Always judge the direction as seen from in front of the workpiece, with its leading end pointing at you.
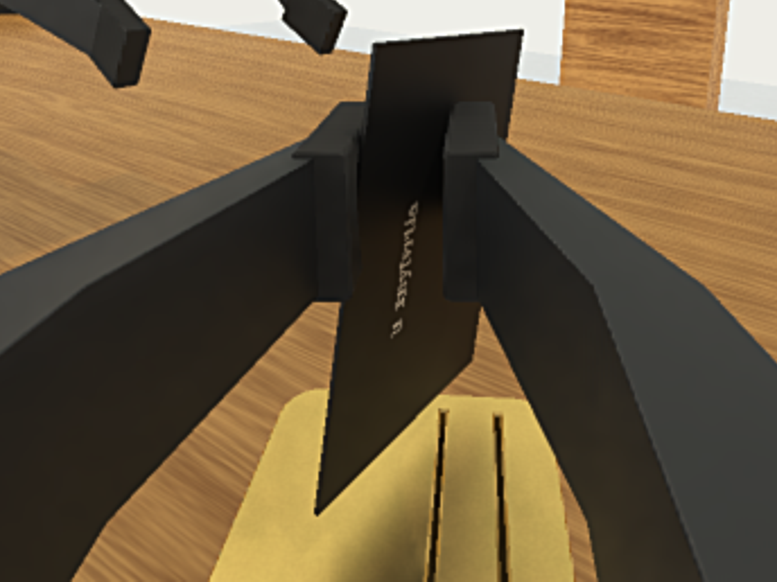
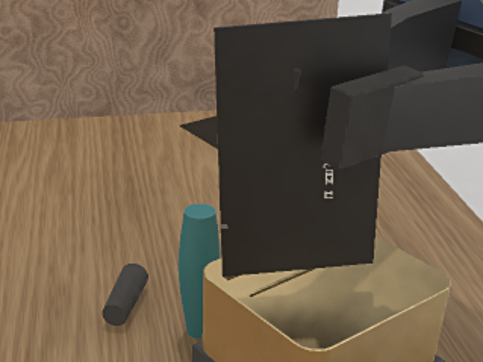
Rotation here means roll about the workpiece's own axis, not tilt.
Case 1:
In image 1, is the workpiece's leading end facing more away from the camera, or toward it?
away
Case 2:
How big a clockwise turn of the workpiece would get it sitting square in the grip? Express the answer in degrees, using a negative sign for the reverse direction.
+30
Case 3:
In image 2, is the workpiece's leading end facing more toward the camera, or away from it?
away
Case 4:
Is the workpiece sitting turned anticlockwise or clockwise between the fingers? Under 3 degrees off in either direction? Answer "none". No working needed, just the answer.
anticlockwise
